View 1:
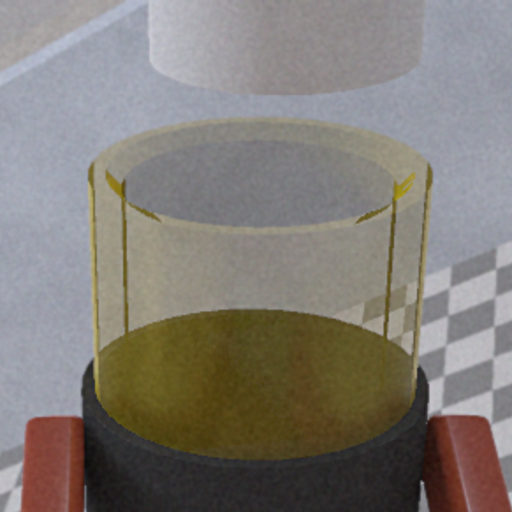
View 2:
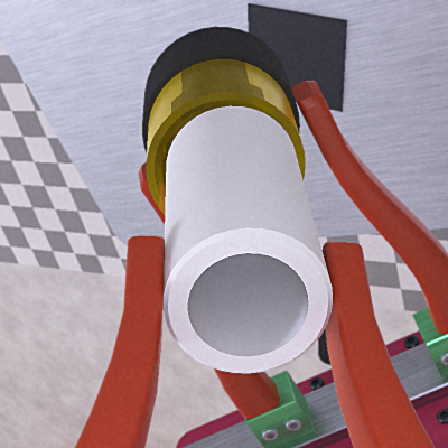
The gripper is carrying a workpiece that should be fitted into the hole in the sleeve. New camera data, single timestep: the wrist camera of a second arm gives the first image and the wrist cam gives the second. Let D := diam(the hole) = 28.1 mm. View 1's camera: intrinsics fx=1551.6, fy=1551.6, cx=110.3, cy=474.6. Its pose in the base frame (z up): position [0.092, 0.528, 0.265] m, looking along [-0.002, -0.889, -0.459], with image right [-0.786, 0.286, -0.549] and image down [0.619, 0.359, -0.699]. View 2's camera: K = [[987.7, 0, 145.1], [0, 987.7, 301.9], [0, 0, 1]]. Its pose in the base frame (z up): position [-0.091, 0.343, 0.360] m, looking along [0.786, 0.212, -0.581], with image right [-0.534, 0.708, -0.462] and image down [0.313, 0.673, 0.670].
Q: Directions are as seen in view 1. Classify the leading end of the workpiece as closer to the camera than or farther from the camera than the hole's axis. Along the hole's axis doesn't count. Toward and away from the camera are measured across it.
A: farther

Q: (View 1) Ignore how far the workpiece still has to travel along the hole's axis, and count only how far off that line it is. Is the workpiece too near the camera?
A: No

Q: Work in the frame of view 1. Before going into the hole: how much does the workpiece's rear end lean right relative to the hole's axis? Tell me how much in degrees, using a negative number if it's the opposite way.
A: -1

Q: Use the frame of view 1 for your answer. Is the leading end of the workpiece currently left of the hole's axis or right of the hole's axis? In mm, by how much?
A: 2.2 mm right

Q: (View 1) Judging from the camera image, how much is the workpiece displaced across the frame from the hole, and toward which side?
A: 2.2 mm toward the right

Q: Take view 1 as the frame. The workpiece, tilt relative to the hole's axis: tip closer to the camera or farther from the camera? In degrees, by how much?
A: 1° farther
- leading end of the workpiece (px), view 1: [284, 53]
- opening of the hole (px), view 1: [258, 170]
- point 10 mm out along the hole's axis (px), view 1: [261, 72]
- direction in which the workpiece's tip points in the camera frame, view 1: [0.04, 0.85, 0.52]
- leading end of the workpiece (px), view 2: [231, 168]
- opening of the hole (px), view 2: [225, 169]
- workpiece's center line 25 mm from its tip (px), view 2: [237, 221]
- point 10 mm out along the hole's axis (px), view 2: [227, 187]
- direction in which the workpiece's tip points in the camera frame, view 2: [0.03, -0.51, 0.86]
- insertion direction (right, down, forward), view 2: [0.02, -0.50, 0.87]
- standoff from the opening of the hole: 10.8 mm
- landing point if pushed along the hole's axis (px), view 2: [228, 149]
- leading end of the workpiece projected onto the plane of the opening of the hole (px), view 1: [281, 157]
